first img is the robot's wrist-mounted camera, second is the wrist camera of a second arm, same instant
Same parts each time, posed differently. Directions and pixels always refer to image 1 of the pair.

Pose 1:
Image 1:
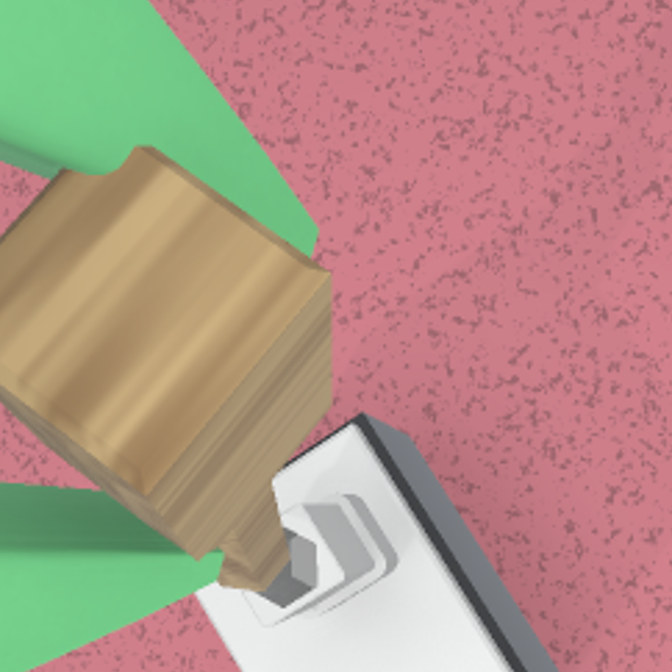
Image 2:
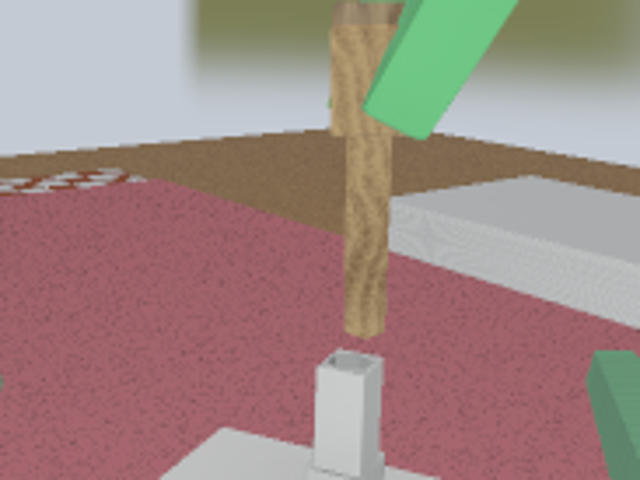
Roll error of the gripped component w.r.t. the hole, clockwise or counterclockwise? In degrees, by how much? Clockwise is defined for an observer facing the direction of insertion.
counterclockwise, 21°
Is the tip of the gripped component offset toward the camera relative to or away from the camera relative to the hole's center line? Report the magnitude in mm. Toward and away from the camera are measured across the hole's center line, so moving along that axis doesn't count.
away, 1.5 mm
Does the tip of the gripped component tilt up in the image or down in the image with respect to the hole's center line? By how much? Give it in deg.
down, 11°
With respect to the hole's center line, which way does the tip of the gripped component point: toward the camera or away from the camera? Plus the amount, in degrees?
away, 14°
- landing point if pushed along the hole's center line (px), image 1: (268, 549)

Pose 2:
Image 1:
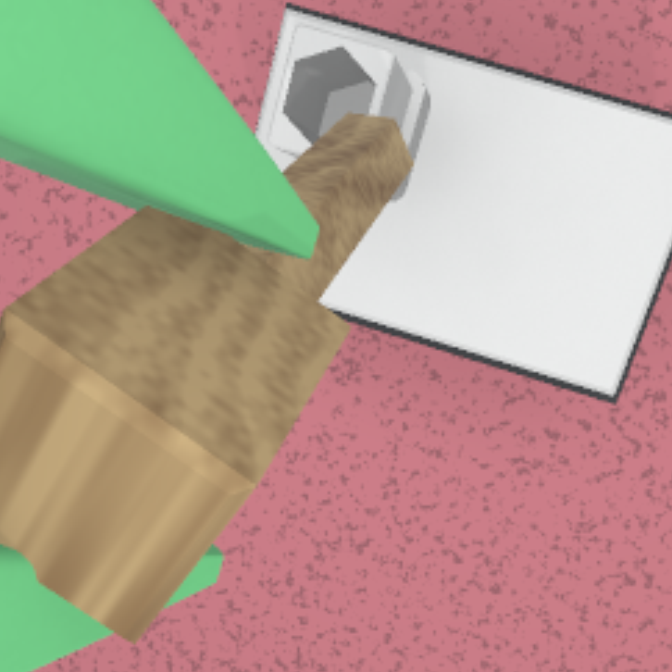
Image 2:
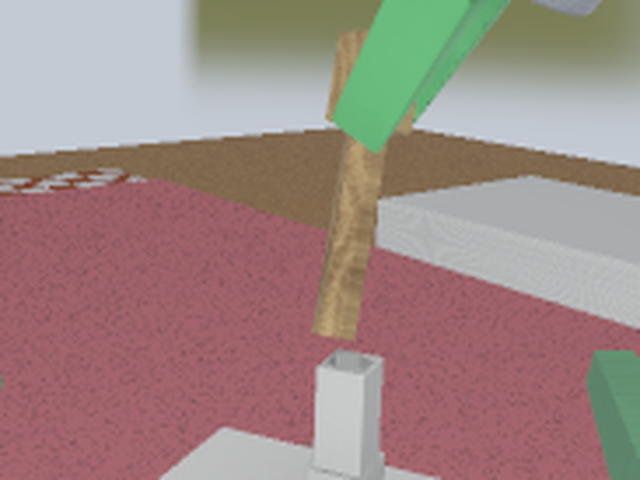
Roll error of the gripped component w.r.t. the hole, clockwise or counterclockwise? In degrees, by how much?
clockwise, 21°
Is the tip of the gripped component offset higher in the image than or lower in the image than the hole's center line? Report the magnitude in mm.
lower, 8.3 mm
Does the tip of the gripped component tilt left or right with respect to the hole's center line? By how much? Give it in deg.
right, 5°
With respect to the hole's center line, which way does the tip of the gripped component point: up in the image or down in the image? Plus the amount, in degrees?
up, 18°
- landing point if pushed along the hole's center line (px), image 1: (371, 161)

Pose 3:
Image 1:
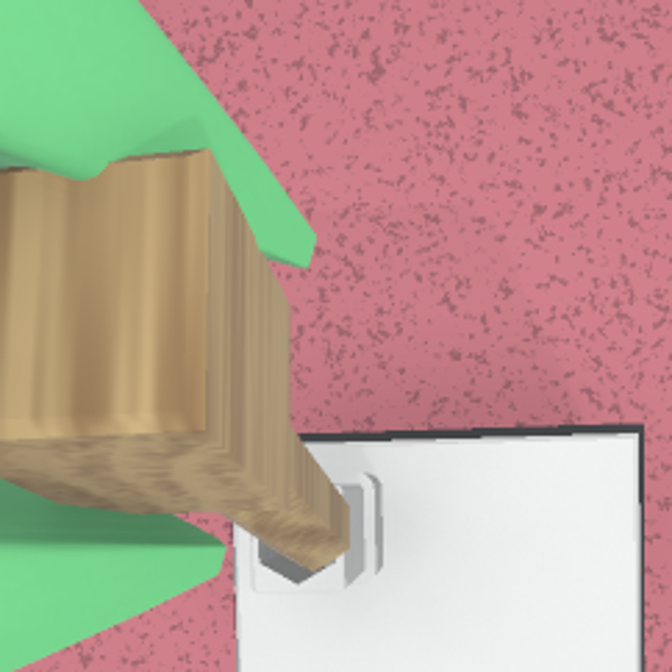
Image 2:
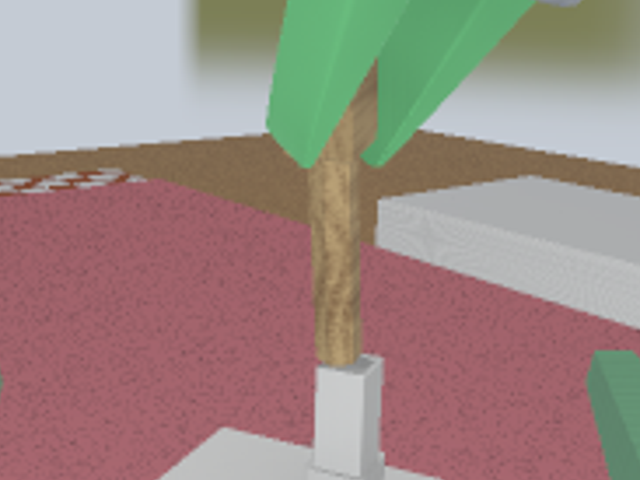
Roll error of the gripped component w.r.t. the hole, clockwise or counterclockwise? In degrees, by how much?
counterclockwise, 1°
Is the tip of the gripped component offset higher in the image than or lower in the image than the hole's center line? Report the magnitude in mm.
higher, 1.8 mm
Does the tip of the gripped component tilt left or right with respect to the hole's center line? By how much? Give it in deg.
right, 1°
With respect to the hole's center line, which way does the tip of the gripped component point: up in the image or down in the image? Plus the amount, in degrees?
down, 13°
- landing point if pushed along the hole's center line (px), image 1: (315, 528)

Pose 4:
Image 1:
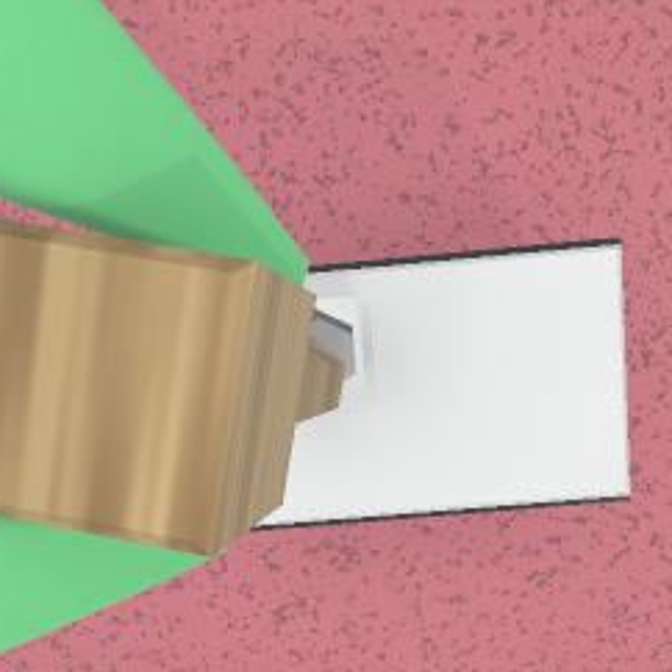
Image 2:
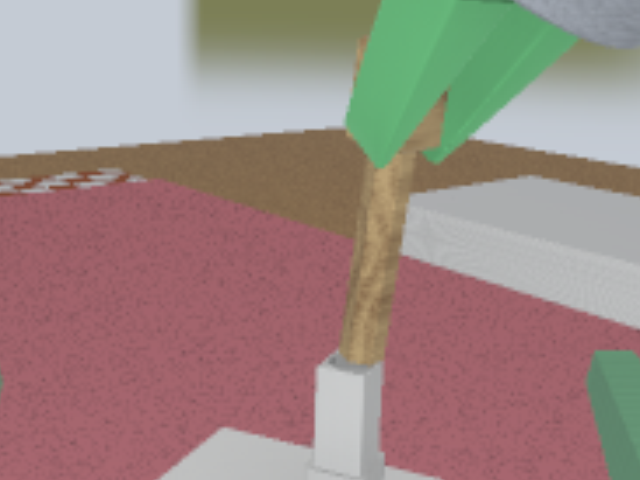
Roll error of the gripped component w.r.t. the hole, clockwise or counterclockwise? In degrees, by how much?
clockwise, 15°
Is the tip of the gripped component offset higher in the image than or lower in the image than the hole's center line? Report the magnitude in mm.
lower, 4.0 mm
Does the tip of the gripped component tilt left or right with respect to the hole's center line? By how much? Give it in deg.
right, 6°
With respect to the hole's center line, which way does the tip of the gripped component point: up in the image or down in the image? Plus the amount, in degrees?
0°
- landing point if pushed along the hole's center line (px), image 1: (306, 379)

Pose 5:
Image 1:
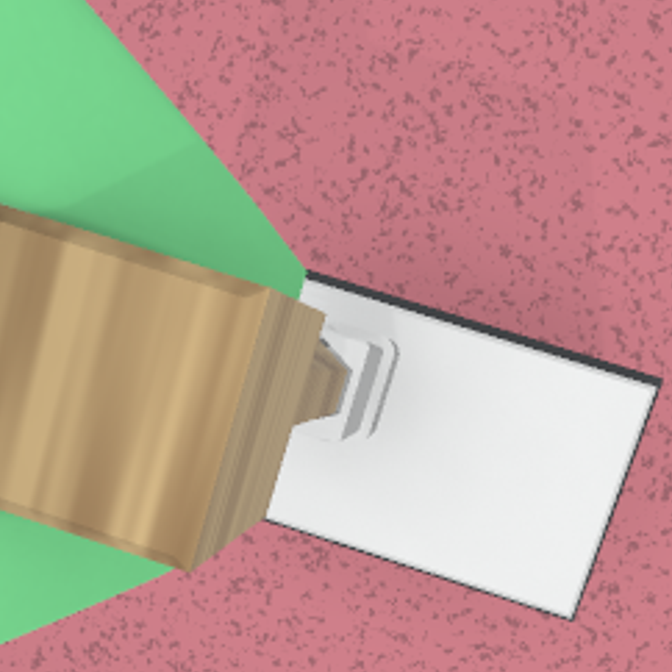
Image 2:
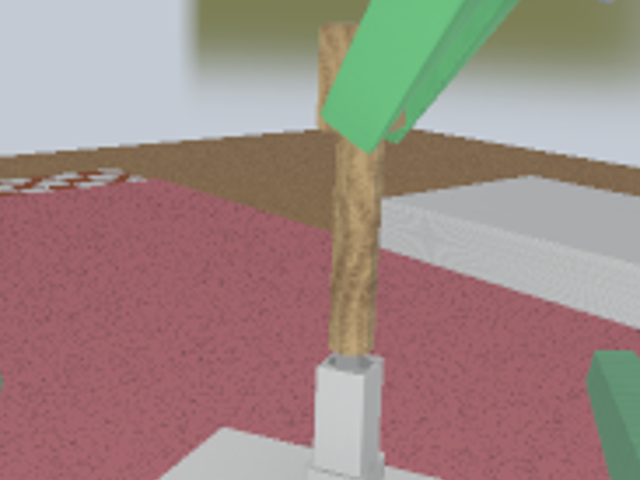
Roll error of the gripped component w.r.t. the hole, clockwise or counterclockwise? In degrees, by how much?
0°
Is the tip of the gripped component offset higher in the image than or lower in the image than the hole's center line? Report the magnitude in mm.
0.0 mm
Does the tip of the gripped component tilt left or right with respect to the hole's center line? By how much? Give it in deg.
0°
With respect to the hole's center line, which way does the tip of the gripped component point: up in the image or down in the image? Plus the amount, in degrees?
0°
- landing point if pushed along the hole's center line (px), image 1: (309, 380)

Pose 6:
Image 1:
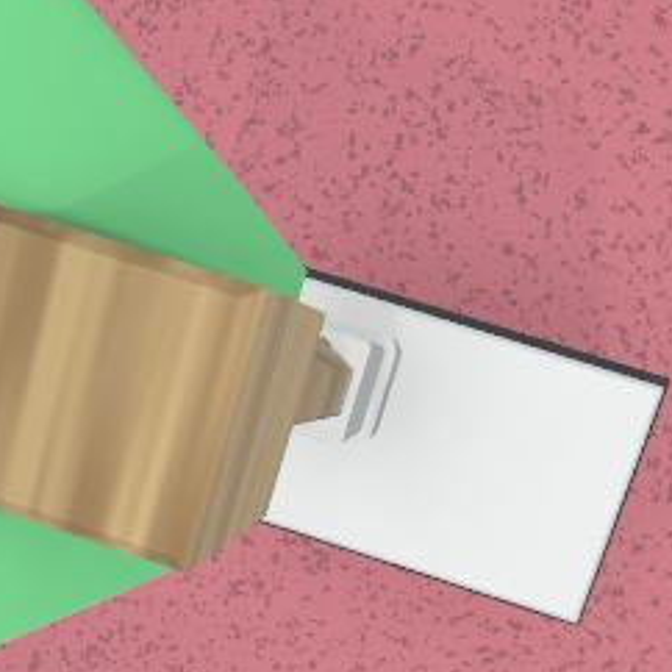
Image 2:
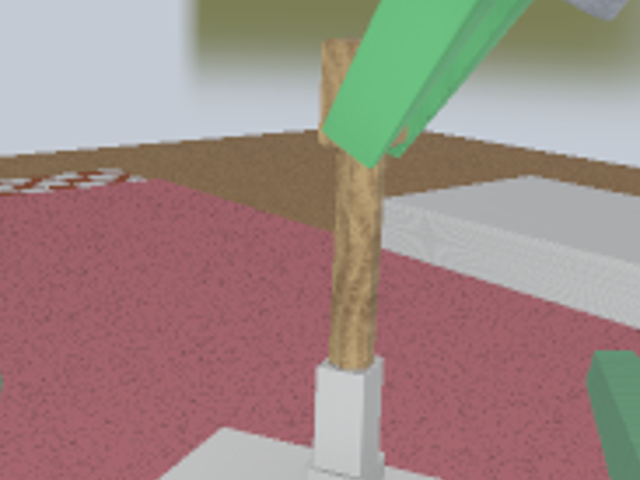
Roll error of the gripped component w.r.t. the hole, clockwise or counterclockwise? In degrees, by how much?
0°
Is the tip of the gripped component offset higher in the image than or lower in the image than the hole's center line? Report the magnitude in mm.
higher, 0.2 mm
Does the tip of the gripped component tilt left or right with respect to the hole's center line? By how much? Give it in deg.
0°
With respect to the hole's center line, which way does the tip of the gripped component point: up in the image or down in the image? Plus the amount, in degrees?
0°
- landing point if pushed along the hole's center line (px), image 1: (308, 379)
